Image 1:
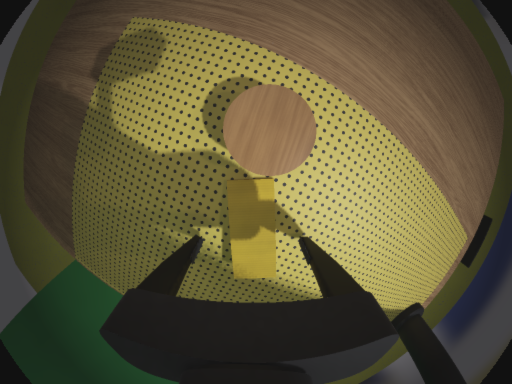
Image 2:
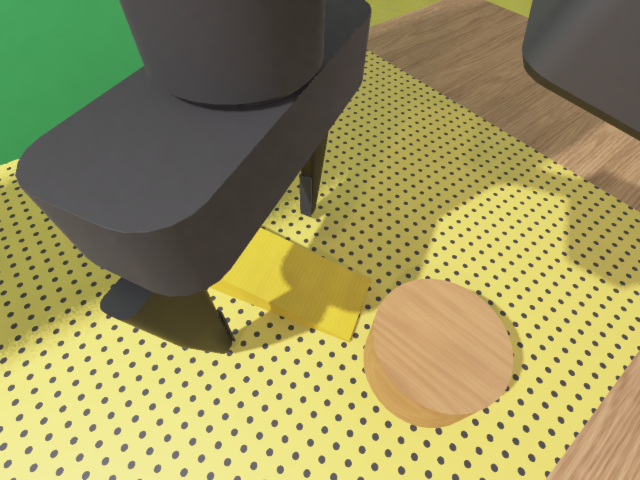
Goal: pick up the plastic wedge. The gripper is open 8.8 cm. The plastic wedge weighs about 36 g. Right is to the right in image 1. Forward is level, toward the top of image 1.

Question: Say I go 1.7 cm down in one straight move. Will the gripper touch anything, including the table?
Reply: Yes
